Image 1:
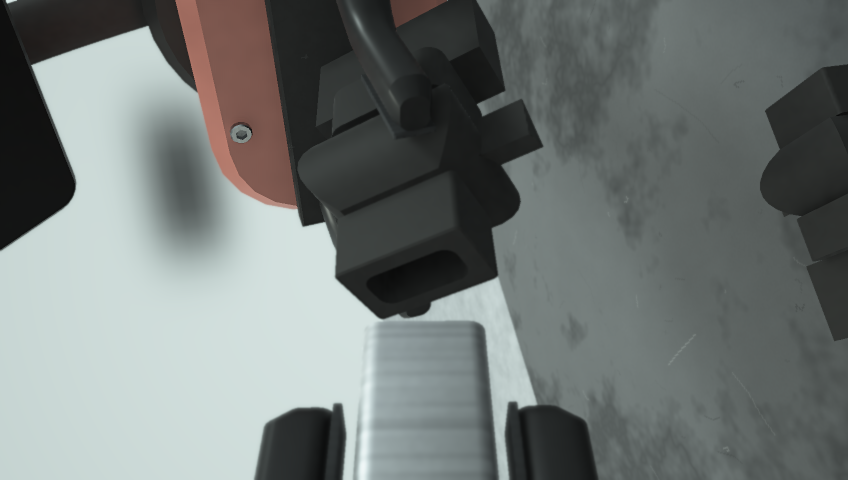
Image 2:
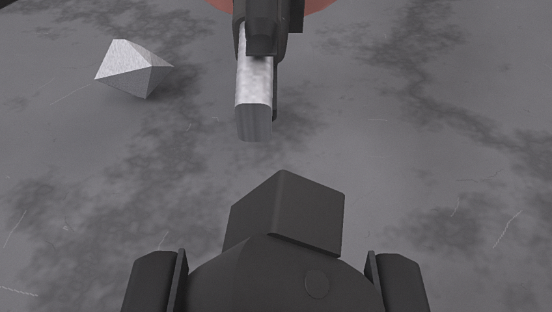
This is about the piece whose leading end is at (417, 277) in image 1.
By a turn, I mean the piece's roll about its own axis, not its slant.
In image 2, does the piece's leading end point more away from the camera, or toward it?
Away
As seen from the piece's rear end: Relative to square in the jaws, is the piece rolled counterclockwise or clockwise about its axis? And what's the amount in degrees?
Clockwise, 29°
